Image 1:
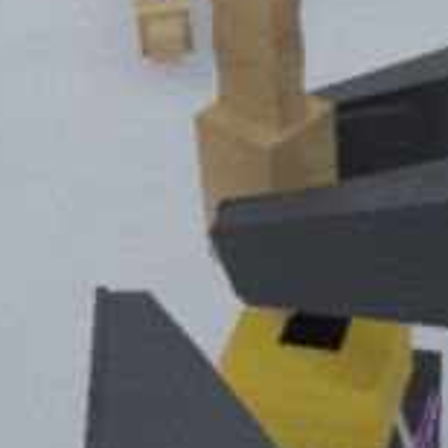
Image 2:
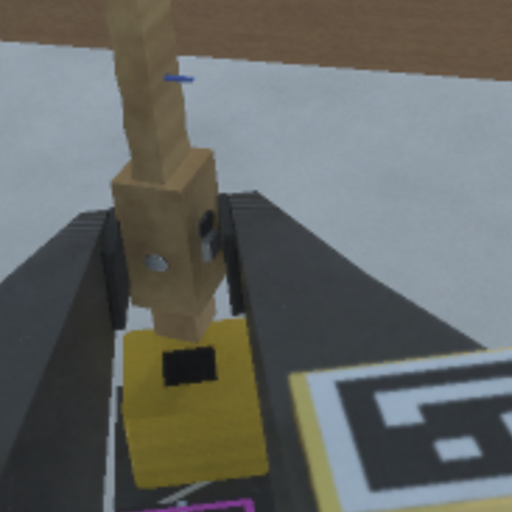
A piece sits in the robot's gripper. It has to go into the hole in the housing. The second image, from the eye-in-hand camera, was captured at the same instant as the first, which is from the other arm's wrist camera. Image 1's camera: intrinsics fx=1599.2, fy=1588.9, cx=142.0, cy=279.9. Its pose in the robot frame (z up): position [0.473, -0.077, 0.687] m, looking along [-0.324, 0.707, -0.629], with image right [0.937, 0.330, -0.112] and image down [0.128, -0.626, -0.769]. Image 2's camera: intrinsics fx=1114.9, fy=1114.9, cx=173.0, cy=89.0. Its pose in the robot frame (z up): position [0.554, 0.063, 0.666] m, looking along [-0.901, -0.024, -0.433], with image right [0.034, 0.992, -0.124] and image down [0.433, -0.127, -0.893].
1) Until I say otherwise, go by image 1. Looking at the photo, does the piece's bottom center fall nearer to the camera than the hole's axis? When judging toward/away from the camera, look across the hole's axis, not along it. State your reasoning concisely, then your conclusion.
Image 1: bottom at (278, 298), hole at (316, 327)
Image 2: bottom at (186, 325), hole at (189, 365)
Let g be the gap along the axis, d the offset away from image 1's camera, and s the offset to the right in image 1
s ≈ -4.1 mm
In image 1 it looks 3.6 mm out along the axis: 0.75 g + 0.66 d + 0.01 s = 3.6
In image 2 it looks 0.4 mm across the axis (right is positive): 0.97 d + 0.25 s = 0.4
Solving: g = 3.6 mm, d = 1.5 mm
Final answer: no

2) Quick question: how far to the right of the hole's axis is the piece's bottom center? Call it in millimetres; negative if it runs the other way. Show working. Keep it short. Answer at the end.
Bottom at (278, 298), hole at (316, 327)
Gap along the axis ≈ 3.5 mm
Pushed straight in, it lands at (279, 321)
Its miss has a component of 35.7 px to the left
Scale that way ≈ 8.71 px/mm
Offset = 35.7 / 8.71 = 4.1 mm
Final answer: -4.1

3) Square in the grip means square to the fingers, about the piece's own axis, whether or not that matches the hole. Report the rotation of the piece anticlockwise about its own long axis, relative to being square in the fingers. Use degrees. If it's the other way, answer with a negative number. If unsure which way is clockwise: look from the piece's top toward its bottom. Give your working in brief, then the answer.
Across its bottom, its midline runs from (256, 287) to (299, 309)
Square in the fingers, that would run from (250, 294) to (305, 302)
So it's rolled about 26° clockwise
Final answer: -26

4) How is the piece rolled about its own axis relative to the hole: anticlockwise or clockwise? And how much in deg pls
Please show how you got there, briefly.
Across its bottom, its midline runs from (256, 287) to (299, 309)
Matched to the hole, that would run from (250, 294) to (305, 302)
So it's rolled about 26° clockwise
Final answer: clockwise, 26°
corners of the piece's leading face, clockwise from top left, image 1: (237, 301), (275, 272), (318, 295), (280, 324)
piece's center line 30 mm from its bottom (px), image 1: (260, 77)
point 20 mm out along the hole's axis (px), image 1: (307, 188)
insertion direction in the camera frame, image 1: [0.11, 0.77, 0.63]
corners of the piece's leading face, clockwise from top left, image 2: (174, 307), (216, 315), (198, 344), (155, 336)
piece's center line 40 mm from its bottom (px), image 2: (147, 67)
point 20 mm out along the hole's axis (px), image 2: (171, 245)
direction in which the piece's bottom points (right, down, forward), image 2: [0.12, 0.89, 0.43]
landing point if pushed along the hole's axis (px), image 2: (189, 345)

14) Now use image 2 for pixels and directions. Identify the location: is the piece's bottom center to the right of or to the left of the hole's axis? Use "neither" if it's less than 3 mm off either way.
neither
